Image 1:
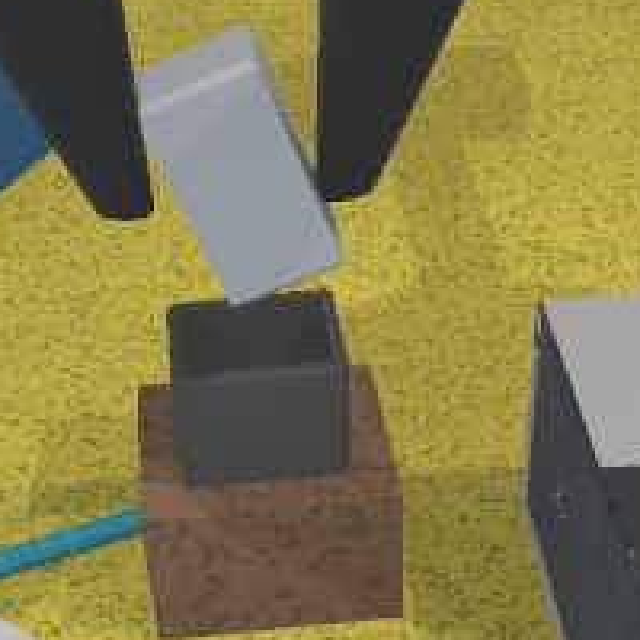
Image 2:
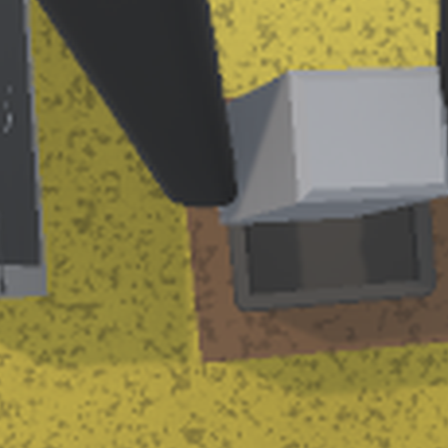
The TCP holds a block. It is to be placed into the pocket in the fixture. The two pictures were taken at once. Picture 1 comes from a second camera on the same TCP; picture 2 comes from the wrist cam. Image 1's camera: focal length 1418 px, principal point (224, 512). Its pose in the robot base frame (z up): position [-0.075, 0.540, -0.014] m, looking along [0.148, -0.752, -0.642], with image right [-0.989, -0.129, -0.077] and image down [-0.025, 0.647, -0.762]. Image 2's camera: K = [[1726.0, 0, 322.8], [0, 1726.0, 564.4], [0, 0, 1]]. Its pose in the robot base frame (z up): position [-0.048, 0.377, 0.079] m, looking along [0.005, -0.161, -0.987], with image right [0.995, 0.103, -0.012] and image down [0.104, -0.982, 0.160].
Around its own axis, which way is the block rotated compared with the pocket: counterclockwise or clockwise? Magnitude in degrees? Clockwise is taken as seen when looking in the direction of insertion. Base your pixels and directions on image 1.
1° clockwise
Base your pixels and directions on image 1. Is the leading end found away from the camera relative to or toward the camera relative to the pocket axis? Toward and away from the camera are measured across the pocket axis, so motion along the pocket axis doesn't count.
Toward
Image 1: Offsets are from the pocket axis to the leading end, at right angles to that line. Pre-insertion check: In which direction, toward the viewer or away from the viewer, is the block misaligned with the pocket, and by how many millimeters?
Toward the viewer, 4.8 mm
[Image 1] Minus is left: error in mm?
4.7 mm
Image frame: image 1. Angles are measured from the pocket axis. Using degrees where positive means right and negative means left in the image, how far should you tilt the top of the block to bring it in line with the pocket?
19°
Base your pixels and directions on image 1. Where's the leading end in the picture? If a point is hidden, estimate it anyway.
(286, 265)
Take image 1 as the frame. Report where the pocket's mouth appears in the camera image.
(254, 333)
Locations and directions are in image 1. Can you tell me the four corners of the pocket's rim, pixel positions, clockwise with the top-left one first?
(179, 308), (319, 294), (333, 359), (184, 374)
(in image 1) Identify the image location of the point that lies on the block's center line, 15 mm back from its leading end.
(238, 164)
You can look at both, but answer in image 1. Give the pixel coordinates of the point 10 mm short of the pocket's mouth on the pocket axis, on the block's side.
(249, 266)
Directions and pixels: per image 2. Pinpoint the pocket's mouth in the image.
(328, 216)
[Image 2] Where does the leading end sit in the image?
(280, 166)
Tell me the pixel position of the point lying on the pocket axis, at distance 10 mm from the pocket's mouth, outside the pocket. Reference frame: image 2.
(327, 212)
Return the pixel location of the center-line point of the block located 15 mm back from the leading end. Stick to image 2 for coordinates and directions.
(327, 149)
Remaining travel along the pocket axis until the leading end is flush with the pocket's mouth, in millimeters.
12.5 mm
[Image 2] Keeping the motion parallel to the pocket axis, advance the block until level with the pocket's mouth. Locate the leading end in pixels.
(284, 173)
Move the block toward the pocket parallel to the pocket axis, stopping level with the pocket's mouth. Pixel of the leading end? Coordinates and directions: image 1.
(291, 350)
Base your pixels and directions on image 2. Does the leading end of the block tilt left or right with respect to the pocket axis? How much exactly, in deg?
19° left
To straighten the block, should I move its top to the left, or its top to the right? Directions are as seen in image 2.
Top to the left
